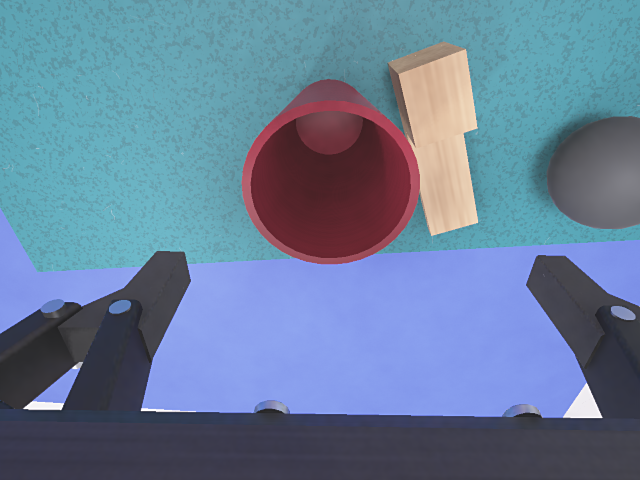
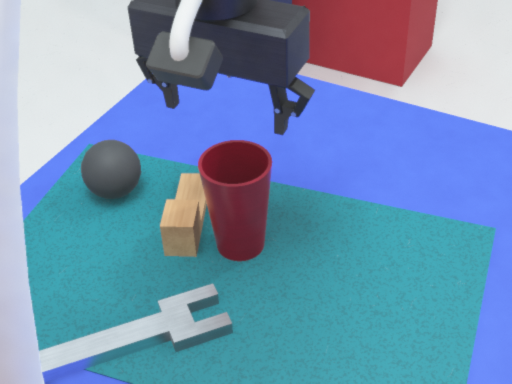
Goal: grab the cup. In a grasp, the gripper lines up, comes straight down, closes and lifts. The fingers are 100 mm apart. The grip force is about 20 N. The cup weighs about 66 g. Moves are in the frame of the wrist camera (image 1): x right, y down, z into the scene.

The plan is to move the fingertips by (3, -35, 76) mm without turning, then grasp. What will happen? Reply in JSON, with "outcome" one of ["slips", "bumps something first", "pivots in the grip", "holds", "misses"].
{"outcome": "holds"}
